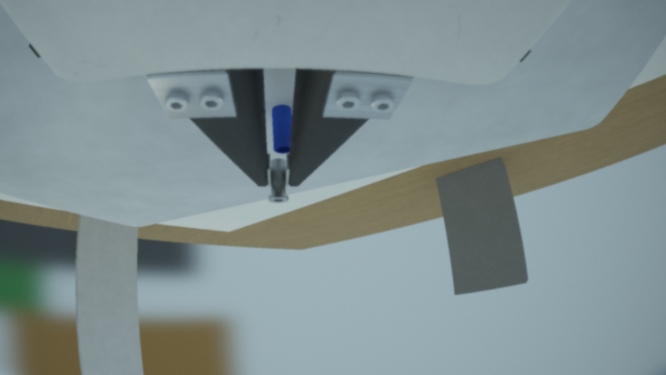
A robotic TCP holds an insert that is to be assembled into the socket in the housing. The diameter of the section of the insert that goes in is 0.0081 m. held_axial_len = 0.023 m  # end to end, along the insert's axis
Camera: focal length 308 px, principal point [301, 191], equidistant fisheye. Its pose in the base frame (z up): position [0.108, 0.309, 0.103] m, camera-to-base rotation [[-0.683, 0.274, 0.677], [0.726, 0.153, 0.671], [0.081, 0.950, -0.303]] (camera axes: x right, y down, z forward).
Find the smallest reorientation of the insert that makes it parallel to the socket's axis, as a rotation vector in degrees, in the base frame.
[-2, -2, 0]

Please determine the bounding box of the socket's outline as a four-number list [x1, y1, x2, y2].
[276, 146, 291, 153]

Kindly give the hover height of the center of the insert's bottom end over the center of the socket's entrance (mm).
7 mm

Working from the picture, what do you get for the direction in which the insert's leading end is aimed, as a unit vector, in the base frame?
[-0.03, 0.04, -1.00]

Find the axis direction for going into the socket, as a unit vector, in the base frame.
[0.00, 0.00, -1.00]

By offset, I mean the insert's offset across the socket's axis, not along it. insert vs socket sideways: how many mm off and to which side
4 mm, left

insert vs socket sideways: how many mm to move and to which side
4 mm, right

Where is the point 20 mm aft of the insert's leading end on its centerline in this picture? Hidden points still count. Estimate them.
[278, 195]

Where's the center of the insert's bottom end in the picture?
[278, 161]

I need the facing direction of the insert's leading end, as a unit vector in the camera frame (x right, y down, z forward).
[-0.03, -0.95, 0.31]

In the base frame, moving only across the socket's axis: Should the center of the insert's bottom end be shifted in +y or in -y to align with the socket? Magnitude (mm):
+y, 3 mm

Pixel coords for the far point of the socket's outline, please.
[284, 152]

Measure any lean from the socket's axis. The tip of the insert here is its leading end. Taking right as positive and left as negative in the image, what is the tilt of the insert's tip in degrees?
3°

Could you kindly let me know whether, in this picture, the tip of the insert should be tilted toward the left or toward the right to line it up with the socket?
The tip should be tilted toward the left.

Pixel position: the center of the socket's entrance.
[284, 149]

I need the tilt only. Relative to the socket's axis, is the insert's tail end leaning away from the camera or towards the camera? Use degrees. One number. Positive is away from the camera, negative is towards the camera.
0

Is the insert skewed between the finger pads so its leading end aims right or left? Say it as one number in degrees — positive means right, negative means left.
0
